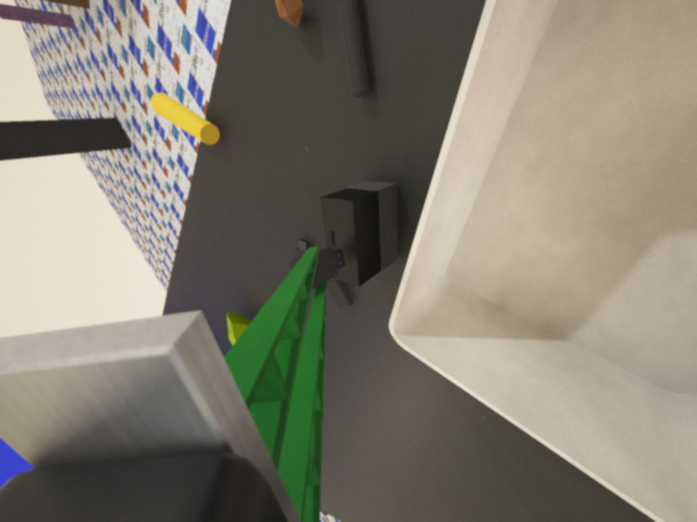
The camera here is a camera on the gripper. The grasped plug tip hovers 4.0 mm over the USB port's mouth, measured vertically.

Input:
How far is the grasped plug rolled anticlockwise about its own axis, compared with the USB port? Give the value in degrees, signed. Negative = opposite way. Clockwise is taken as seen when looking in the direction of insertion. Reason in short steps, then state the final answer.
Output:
Across its tip, its midline runs from (339, 248) to (342, 265)
Matched to the USB port, that would run from (341, 248) to (341, 265)
So it's rolled about 12° anticlockwise
Final answer: 12
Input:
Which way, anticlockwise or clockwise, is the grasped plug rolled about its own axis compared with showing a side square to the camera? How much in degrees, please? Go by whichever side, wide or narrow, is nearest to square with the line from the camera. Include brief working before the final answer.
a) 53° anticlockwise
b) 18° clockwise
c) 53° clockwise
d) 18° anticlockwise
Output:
Across its tip, its midline runs from (339, 248) to (342, 265)
Square to the camera, that would run from (337, 248) to (345, 265)
So it's rolled about 18° clockwise
Final answer: b
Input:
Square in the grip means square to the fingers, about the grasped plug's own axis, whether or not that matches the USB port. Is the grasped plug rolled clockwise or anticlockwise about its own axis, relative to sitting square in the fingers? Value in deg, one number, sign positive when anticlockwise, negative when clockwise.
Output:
7
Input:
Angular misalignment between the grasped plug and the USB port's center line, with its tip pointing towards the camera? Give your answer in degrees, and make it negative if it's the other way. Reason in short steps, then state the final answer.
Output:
If it were straight, the grasped plug would be seen about 49° from end-on
It's seen about 37° from end-on
Its rear end leans 49 - 37 = 12° nearer to the camera, so its tip points further from the camera
Final answer: -12
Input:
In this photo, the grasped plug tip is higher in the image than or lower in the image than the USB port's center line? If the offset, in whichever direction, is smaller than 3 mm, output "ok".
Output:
Lower
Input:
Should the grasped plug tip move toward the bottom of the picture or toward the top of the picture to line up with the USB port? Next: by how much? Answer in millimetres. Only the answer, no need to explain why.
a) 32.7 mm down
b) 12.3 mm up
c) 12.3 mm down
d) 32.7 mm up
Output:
b
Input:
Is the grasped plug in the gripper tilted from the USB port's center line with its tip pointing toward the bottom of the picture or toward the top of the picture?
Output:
Down
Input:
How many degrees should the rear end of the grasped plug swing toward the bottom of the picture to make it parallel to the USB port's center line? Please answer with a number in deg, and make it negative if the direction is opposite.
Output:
4
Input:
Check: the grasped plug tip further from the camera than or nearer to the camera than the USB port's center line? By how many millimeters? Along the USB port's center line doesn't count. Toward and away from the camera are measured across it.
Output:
Nearer, 2.7 mm
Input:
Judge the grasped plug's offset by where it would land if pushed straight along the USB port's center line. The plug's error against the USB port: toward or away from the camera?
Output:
Toward
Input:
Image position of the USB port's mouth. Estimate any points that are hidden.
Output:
(334, 239)
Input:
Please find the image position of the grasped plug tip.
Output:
(341, 257)
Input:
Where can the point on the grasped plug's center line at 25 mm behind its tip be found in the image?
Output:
(318, 267)
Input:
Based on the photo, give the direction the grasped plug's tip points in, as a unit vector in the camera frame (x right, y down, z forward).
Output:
[0.52, -0.26, 0.81]
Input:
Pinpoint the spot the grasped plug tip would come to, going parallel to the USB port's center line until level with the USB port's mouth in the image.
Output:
(345, 254)
